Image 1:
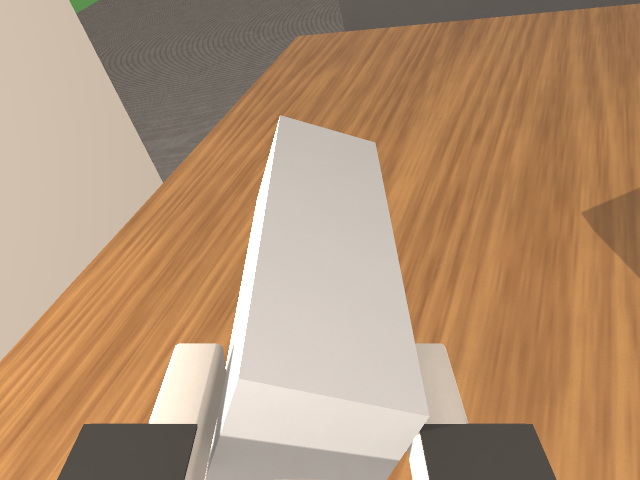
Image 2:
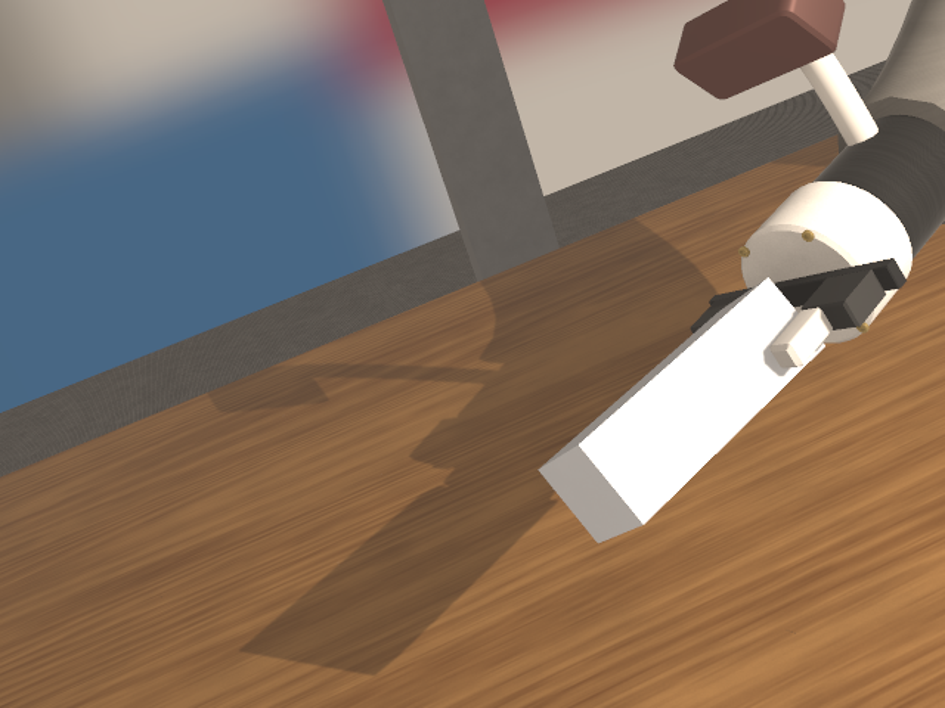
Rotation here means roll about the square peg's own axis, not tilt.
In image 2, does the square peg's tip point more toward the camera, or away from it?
Toward
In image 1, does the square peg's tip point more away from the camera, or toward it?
Away
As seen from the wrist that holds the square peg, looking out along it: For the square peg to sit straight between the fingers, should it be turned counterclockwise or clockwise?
Counterclockwise
